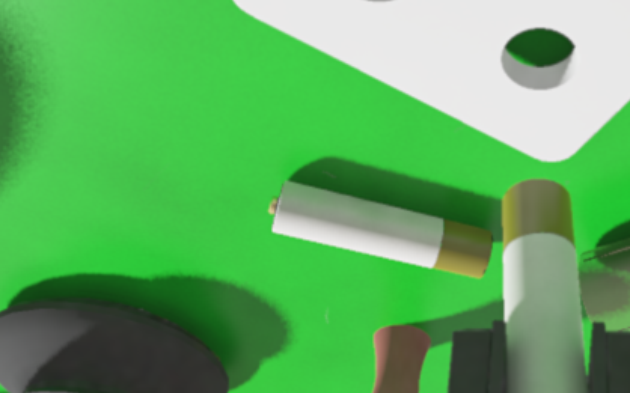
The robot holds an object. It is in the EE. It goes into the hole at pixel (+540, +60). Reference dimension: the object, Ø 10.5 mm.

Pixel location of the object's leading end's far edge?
(536, 222)
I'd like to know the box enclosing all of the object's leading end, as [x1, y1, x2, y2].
[503, 177, 569, 222]
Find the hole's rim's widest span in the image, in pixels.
79 px
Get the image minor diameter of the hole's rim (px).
63 px
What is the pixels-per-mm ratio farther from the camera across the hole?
5.2
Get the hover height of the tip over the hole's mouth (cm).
1.9 cm
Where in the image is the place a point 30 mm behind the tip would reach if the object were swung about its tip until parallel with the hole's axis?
(535, 370)
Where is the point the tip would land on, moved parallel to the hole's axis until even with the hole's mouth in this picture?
(537, 113)
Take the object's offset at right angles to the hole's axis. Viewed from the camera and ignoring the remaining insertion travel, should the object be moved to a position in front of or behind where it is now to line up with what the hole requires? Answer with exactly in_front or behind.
in_front
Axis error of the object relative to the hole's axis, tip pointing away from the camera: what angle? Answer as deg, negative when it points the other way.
1.2
